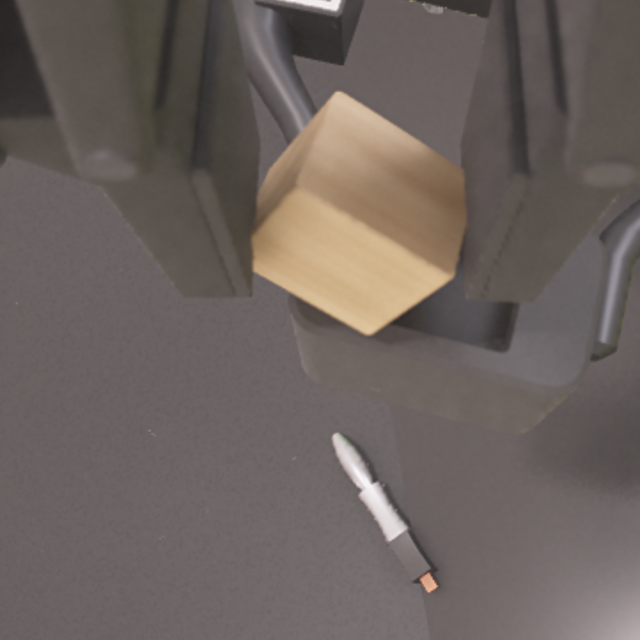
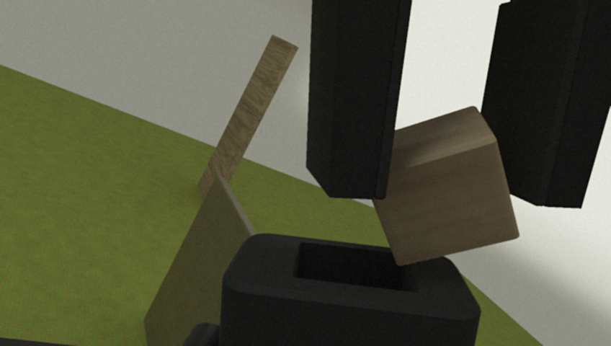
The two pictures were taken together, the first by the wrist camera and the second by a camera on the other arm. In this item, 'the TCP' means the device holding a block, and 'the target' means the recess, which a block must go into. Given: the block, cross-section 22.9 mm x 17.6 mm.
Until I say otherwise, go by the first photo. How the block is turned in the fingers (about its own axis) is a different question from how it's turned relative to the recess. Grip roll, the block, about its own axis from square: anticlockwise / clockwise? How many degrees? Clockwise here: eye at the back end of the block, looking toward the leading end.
17° clockwise
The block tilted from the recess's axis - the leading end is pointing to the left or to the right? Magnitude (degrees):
28° left
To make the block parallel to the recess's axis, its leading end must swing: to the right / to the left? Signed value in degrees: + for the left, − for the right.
-28
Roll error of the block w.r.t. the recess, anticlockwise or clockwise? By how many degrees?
5° clockwise
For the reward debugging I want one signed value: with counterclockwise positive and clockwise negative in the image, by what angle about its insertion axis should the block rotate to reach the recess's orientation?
5°
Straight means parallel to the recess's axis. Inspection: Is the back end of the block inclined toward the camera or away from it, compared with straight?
The back end is inclined 10° away from the camera.
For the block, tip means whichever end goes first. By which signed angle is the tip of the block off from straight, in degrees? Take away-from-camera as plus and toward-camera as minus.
-10°
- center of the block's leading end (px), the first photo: (319, 249)
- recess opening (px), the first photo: (446, 279)
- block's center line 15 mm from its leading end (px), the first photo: (372, 201)
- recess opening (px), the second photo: (354, 264)
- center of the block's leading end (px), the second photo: (449, 227)
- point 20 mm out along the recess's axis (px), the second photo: (366, 168)
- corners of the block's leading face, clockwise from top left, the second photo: (392, 217), (497, 190), (521, 239), (397, 267)
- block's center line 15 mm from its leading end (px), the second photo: (429, 164)
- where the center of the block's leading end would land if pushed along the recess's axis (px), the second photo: (442, 268)
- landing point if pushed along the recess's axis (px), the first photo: (322, 271)
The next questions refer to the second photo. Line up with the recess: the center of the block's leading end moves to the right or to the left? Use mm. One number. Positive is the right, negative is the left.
-17.6
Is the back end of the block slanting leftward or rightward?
It slants leftward.
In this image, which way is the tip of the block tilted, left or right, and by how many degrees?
Right, 23 degrees
